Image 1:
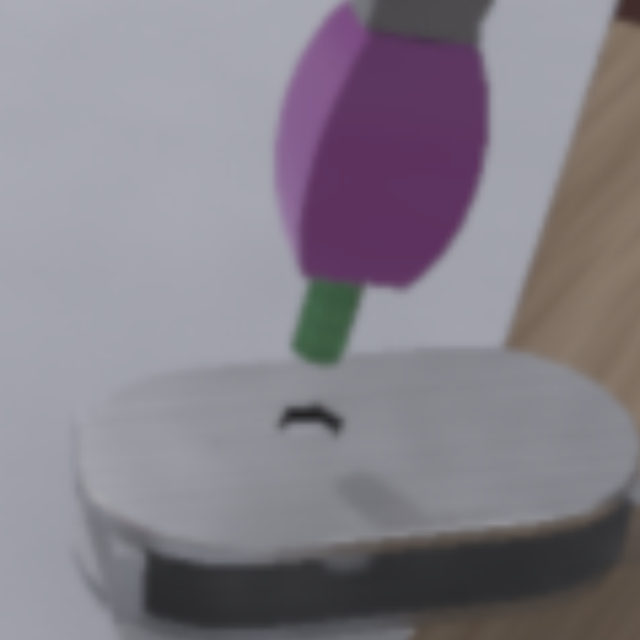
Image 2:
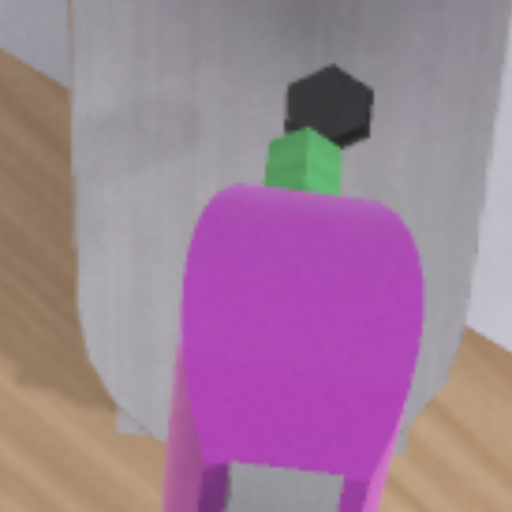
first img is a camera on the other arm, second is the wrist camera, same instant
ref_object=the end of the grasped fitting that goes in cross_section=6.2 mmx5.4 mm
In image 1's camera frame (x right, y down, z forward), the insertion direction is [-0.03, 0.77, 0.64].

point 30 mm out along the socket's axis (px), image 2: (317,309)
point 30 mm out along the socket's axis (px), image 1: (336,177)

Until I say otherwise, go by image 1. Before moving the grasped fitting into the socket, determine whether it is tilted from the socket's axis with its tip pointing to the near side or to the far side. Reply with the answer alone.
near side
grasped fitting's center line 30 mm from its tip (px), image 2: (281,453)
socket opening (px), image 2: (328,111)
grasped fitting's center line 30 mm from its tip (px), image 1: (394,89)
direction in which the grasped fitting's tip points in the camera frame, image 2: [0.09, -0.76, 0.64]
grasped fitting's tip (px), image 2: (303,160)
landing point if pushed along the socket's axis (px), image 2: (308,101)
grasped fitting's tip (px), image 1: (316,352)

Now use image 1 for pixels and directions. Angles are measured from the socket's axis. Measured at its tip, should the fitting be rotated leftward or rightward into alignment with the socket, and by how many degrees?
Rightward, 9°
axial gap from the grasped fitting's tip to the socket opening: 10.3 mm
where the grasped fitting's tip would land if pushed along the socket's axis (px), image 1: (308,432)

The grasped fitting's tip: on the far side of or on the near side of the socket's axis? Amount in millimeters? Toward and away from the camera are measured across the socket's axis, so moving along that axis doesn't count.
near side, 1.8 mm

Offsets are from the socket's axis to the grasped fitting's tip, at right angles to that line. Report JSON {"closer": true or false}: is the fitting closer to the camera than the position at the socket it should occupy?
{"closer": true}

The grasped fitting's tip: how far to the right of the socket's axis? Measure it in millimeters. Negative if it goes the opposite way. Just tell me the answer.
-0.1
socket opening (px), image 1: (310,423)

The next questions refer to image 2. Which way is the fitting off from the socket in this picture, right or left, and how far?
Left, 1.7 mm

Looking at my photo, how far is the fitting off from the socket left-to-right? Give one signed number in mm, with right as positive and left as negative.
-1.7 mm

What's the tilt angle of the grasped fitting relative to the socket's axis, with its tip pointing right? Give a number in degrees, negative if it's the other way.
0

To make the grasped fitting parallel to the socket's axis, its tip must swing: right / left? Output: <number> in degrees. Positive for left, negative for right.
0
